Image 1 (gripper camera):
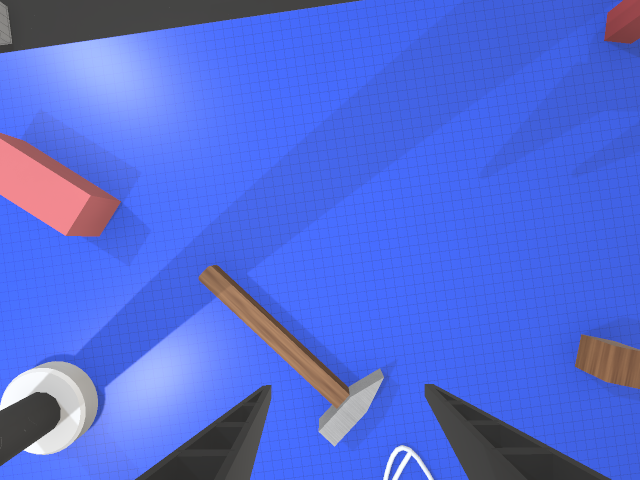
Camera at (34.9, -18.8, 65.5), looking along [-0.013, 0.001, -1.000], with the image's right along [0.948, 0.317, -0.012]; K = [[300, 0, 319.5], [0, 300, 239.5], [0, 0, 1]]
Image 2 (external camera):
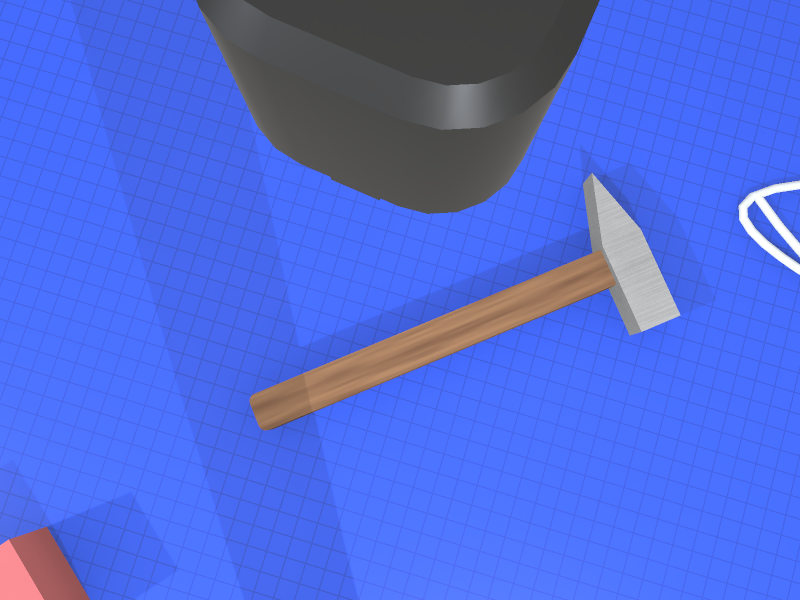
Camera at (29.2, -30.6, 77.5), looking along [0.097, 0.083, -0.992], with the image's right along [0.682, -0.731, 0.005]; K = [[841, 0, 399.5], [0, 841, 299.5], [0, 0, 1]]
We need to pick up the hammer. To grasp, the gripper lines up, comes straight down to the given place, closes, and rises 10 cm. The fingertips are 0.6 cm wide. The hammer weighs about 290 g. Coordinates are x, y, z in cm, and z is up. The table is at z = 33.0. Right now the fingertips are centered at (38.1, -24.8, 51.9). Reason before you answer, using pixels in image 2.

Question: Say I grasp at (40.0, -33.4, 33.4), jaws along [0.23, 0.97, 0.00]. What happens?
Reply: Open fingertips: (536, 241) and (611, 348)
Their height above the table: 0.4 cm
Way in: clear.
The fingers overlap it by 1.3 cm from their tips.
Width at the pads: 2.0 cm
Once gripped, the pads press on it about 5° from head-on.
Weight: about 290 g
Center of mass: (601, 275), 1.7 cm horizontally from the middle of where it's gripped
The pads can hold that.
Answer: It's held firmly, and lifts cleanly.
